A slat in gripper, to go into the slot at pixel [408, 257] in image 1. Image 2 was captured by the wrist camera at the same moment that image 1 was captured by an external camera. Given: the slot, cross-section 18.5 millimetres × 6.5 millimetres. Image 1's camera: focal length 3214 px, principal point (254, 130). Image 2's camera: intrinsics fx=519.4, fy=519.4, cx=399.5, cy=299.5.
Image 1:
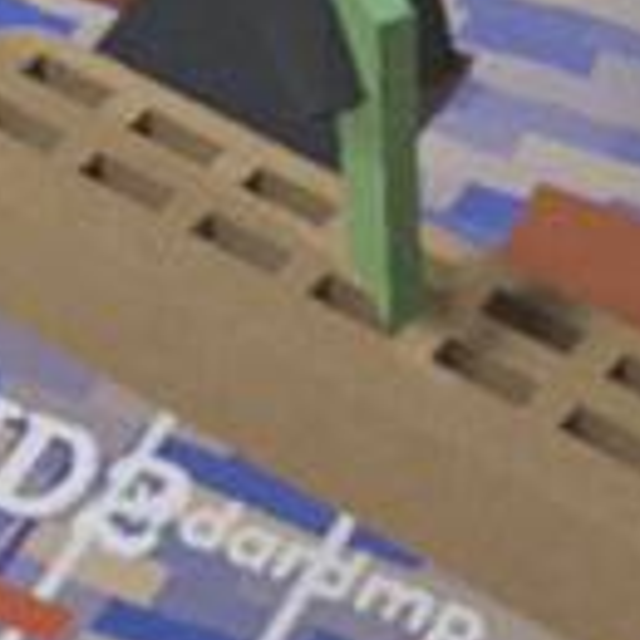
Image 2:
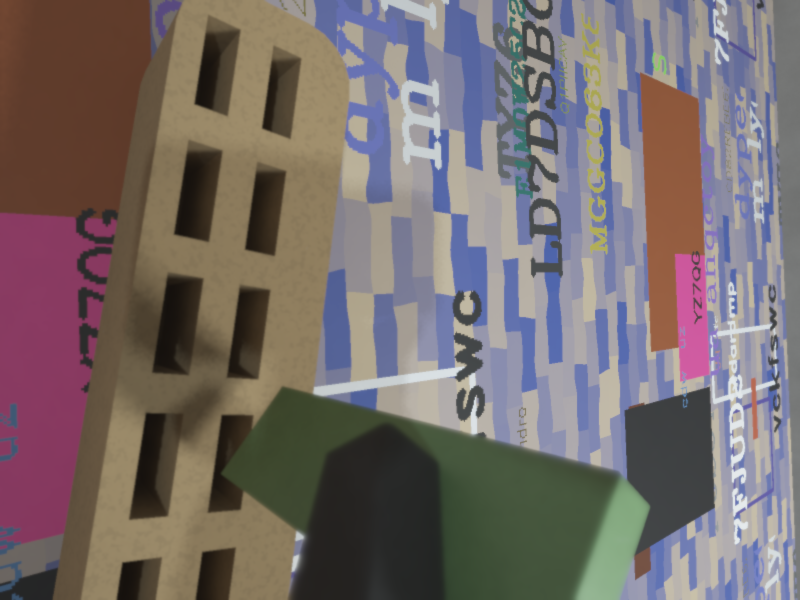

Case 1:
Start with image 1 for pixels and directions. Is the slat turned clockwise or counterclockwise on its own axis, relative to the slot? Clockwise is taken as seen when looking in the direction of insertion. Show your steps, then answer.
Across its tip, its midline runs from (368, 292) to (402, 281)
Matched to the slot, that would run from (374, 297) to (396, 275)
So it's rolled about 31° clockwise
Answer: clockwise

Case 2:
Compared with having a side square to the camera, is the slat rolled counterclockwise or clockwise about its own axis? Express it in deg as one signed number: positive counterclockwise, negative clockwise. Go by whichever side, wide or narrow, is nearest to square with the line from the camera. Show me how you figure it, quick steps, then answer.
Across its tip, its midline runs from (368, 292) to (402, 281)
Square to the camera, that would run from (367, 287) to (404, 285)
So it's rolled about 21° counterclockwise
Answer: 21

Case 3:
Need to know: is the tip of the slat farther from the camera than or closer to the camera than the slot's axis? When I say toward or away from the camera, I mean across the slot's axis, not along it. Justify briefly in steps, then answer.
Image 1: tip at (385, 286), slot at (408, 257)
Image 2: tip at (265, 436), slot at (157, 465)
Let g be the gap along the axis, d the offset away from image 1's camera, and s the offset to the right in image 1
s ≈ -4.0 mm
In image 1 it looks -4.6 mm out along the axis: 0.69 g + 0.73 d = -4.6
In image 2 it looks 15.4 mm across the axis (right is positive): -0.99 d + 0.14 s = 15.4
Solving: g = 10.4 mm, d = -16.1 mm
Answer: closer
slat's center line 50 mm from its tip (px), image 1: (375, 65)
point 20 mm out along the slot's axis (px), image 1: (405, 175)
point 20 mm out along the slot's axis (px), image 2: (186, 495)
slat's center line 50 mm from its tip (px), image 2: (450, 524)
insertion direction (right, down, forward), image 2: [-0.60, 0.03, 0.80]
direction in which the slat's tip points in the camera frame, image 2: [-0.60, 0.03, 0.80]
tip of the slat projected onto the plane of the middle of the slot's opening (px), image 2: (244, 427)
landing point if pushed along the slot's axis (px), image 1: (387, 329)

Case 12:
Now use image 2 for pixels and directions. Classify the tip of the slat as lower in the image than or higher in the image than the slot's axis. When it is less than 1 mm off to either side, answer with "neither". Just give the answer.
higher
